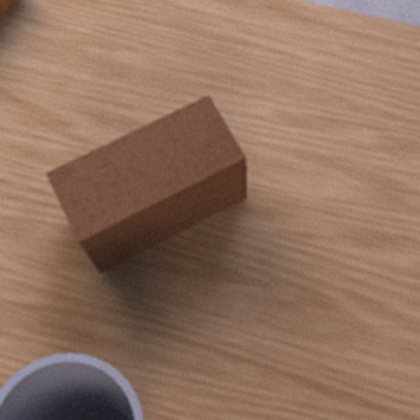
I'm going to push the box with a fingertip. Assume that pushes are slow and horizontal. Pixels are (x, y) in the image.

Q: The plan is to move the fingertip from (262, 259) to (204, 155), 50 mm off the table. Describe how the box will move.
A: It slides, and turns counterclockwise by about 20° (seen from above).
